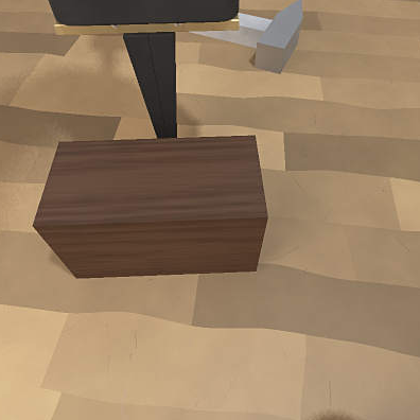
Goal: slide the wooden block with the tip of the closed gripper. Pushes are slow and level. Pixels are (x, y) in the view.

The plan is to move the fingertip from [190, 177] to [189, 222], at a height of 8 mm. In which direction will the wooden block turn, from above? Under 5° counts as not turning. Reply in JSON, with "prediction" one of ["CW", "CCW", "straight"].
{"prediction": "CW"}

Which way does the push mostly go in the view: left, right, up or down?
down
